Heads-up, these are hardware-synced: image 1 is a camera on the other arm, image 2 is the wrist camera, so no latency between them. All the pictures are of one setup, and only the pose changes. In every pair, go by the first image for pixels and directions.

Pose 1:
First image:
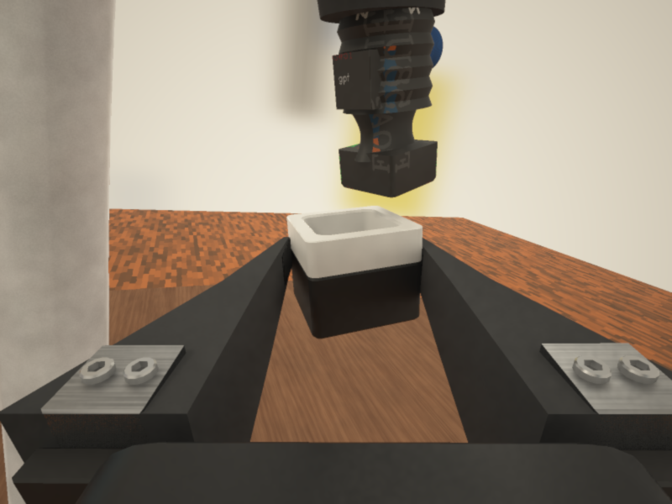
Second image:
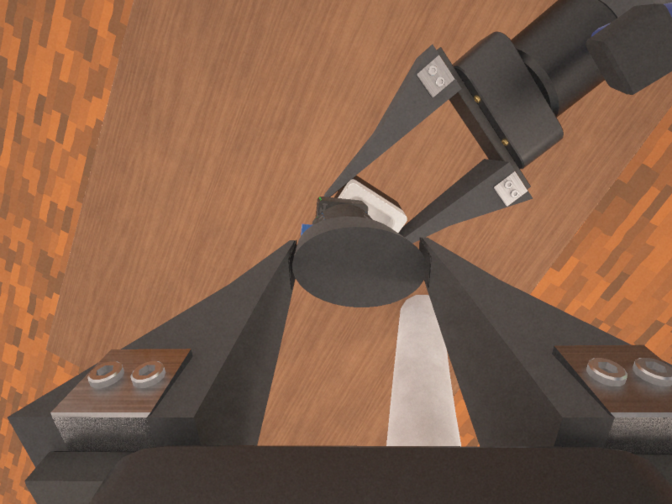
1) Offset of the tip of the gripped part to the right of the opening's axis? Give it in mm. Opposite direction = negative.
17
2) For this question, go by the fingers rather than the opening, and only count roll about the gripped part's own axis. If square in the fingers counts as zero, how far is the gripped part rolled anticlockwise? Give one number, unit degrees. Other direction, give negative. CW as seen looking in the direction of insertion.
-9
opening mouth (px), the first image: (348, 220)
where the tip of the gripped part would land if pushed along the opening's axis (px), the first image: (387, 215)
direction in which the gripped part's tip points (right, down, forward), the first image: [0.09, 0.89, 0.45]

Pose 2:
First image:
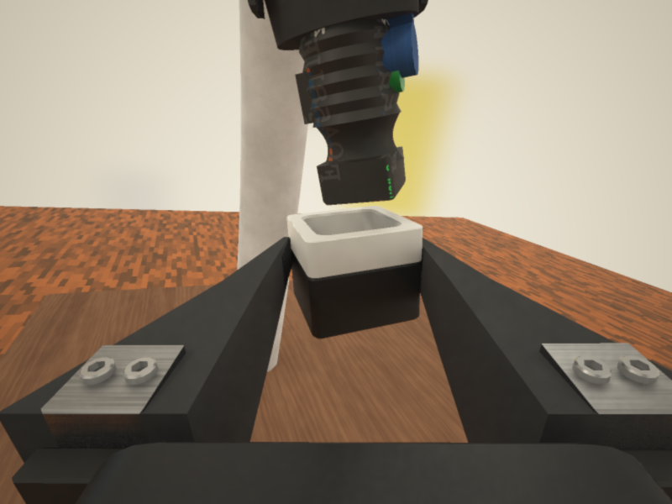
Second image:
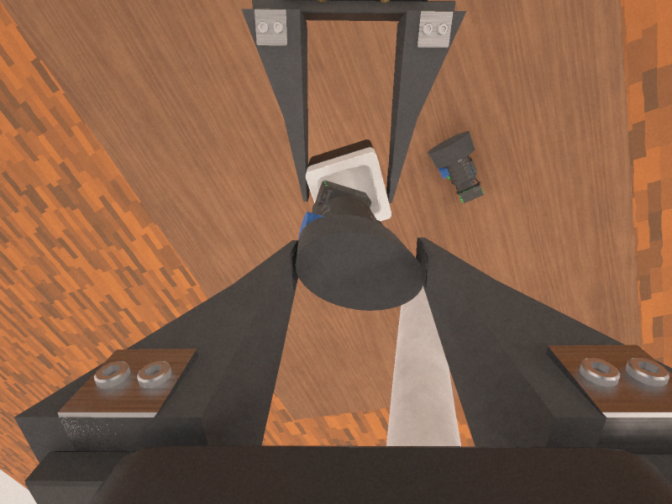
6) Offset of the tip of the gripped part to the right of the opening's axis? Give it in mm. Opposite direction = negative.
8
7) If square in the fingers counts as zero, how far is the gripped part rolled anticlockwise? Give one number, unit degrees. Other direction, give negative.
-21
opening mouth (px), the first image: (348, 220)
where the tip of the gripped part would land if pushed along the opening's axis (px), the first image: (366, 217)
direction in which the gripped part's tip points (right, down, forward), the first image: [0.17, 0.92, 0.36]
